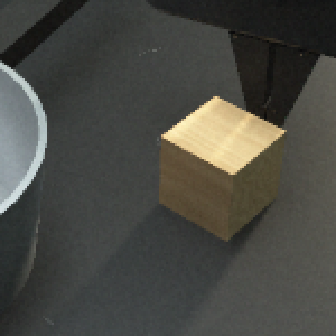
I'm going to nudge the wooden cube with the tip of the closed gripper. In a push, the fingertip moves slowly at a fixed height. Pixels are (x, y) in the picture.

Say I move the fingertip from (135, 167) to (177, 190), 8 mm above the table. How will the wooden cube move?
It slides, and turns counterclockwise by about 25° (seen from above).
